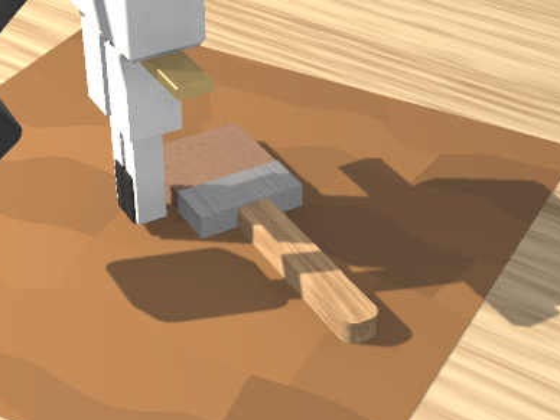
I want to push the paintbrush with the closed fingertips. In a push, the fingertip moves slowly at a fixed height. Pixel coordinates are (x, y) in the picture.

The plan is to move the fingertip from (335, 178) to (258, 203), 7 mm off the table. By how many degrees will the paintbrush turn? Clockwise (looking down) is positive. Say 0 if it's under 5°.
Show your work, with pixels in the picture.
In the picture, it goes mostly left.
The center of mass is at (248, 206).
The push's line passes through the center of mass.
Pushing left, through the center of mass, slides it with almost no turn.
Answer: 0
